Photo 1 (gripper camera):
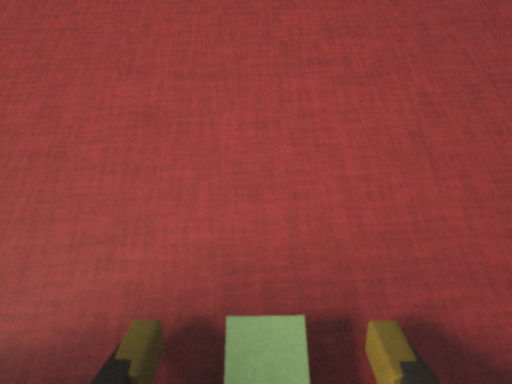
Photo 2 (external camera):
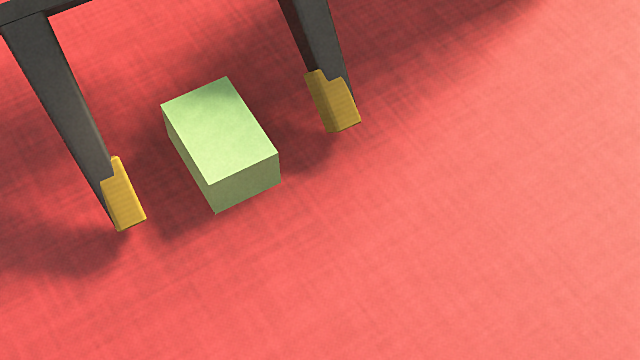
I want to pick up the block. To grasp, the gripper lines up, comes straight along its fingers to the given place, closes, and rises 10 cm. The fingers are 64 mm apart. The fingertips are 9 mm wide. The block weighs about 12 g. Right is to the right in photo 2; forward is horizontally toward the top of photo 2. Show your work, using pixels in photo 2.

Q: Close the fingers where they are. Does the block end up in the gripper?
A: Open fingertips: (145, 218) and (331, 133)
Their height above the table: 8 mm
Way in: clear.
The fingers overlap it by 19 mm from their tips.
Width at the pads: 22 mm
Once gripped, the pads press on it head-on.
Weight: about 12 g
Center of mass: (220, 143)
The pads can hold that.
Answer: Yes.
